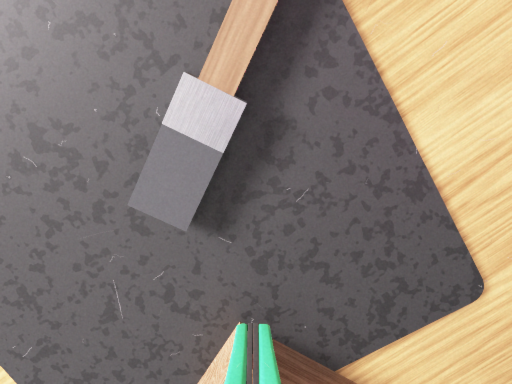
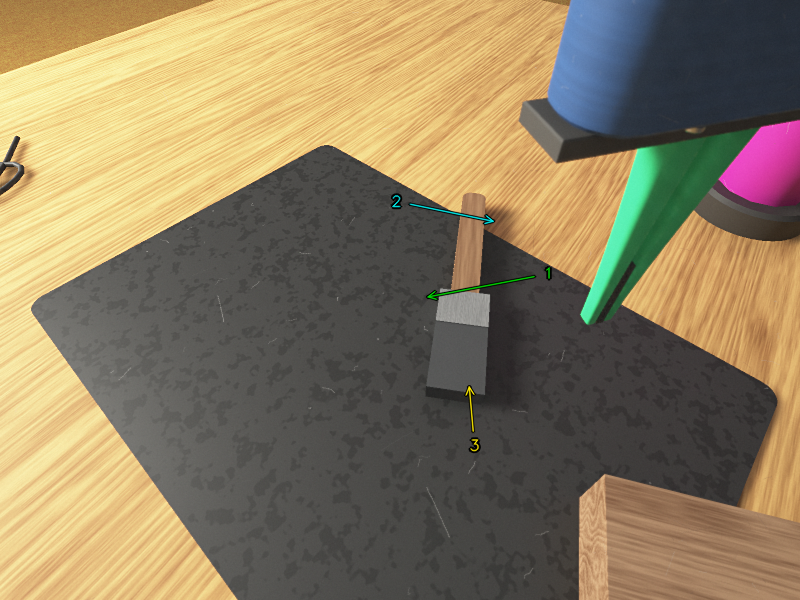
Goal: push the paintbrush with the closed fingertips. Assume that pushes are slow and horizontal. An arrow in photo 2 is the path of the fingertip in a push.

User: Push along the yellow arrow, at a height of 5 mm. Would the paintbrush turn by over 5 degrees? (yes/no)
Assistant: no

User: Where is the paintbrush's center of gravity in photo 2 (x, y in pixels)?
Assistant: (464, 291)
